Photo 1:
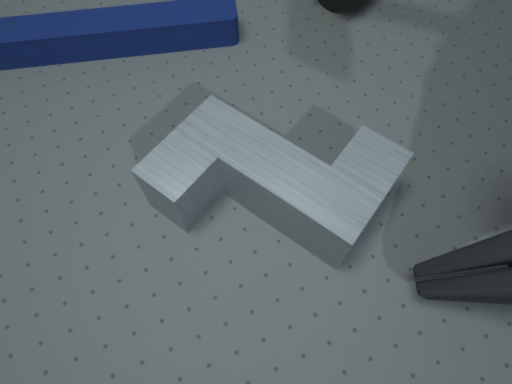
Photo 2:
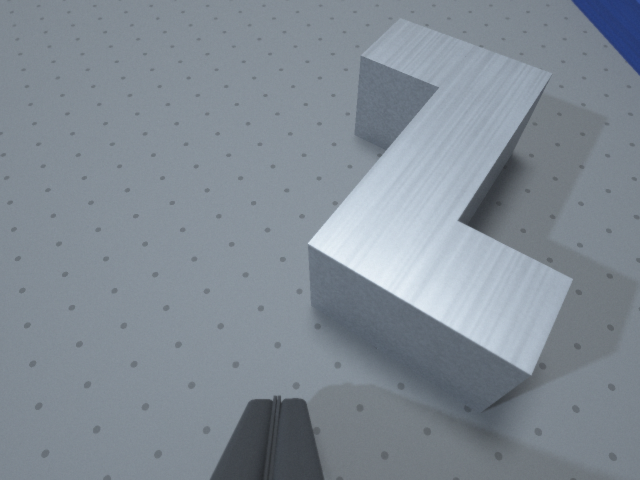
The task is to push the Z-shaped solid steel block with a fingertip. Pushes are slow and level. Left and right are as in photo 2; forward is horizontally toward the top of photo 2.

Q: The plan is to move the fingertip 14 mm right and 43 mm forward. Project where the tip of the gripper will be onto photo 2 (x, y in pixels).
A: (334, 258)

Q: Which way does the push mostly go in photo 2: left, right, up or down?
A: up

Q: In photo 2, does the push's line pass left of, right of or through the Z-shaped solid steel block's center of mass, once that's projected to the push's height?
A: Left of it

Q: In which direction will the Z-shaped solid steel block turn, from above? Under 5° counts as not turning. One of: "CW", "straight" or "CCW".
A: CW

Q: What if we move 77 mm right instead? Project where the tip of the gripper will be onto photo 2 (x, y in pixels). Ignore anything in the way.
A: (601, 412)
